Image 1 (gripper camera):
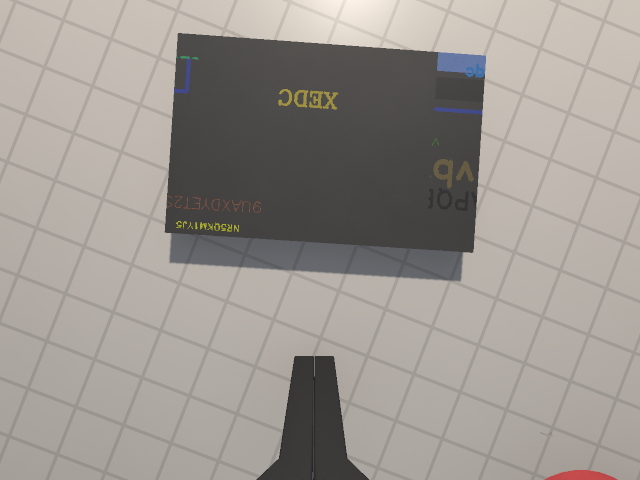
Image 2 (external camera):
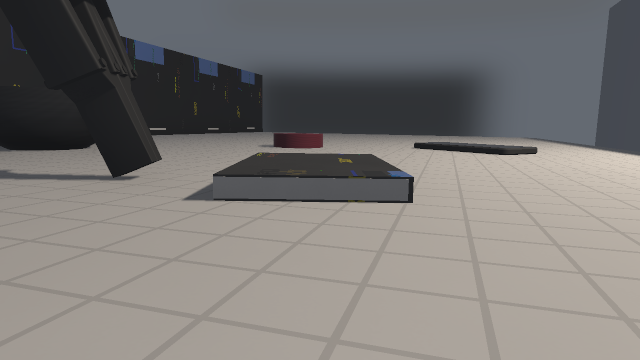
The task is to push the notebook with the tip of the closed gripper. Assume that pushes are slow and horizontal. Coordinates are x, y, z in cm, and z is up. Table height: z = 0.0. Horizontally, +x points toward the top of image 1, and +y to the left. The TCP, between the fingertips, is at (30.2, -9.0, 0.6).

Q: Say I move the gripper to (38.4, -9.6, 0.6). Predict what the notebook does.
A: It slides along with almost no turn.

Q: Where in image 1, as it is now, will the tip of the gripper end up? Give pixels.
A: (327, 189)

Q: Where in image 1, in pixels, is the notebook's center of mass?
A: (326, 147)

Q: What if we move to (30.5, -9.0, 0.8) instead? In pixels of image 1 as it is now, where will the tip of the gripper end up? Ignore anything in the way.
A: (313, 372)
